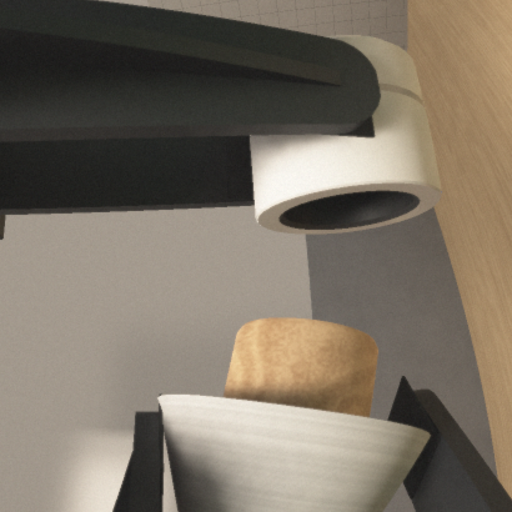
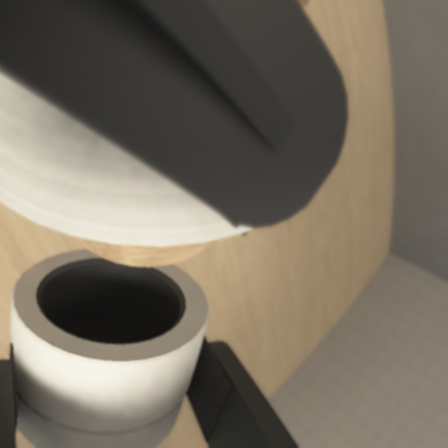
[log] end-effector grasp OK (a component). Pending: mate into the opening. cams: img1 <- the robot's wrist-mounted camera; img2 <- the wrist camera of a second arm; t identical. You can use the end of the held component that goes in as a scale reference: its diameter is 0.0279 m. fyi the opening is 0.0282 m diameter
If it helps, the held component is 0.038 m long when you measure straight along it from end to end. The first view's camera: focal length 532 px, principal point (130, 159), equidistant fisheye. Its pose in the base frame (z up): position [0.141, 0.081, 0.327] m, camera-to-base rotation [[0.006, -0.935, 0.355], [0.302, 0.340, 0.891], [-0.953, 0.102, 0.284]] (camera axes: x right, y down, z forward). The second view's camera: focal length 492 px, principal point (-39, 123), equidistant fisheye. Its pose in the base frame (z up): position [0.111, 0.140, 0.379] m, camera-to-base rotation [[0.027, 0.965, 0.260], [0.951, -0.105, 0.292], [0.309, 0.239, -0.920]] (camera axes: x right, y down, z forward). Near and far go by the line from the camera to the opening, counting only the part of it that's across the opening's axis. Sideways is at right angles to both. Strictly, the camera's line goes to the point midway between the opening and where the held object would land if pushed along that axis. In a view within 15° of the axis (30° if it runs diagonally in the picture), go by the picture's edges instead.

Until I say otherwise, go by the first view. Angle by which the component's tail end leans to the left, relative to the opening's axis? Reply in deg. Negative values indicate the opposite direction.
10.1
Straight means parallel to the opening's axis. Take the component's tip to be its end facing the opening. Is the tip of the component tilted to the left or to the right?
The tip is tilted to the right.
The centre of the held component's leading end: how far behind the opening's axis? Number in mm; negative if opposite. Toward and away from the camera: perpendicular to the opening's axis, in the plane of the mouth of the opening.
-4.1
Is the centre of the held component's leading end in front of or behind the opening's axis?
In front
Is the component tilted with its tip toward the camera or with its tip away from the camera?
It's tilted 15.3° with its tip away from the camera.
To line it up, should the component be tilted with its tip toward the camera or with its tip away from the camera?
Tilt it 15.3° with its tip toward the camera.
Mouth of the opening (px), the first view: (349, 212)
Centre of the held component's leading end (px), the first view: (308, 339)
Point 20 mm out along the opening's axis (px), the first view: (358, 309)
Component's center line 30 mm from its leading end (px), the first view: (277, 492)
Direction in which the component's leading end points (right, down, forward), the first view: [0.26, -0.82, 0.50]
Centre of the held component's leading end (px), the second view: (147, 203)
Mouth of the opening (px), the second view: (111, 295)
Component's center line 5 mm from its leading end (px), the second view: (147, 178)
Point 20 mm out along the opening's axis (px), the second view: (122, 204)
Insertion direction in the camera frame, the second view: [0.03, 0.97, 0.26]
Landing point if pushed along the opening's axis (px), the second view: (127, 330)
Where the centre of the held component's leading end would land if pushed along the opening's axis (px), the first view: (299, 213)
